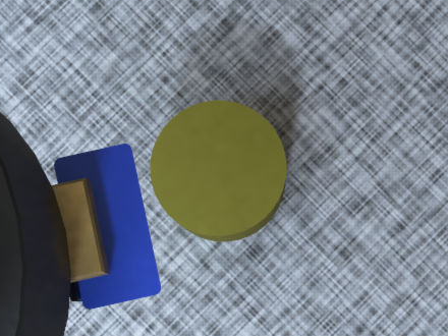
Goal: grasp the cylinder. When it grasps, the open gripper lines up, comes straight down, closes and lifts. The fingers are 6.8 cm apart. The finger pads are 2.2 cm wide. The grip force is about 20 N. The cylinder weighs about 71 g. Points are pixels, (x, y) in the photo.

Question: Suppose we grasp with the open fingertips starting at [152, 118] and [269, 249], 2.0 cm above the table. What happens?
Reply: It's held firmly, and lifts cleanly.
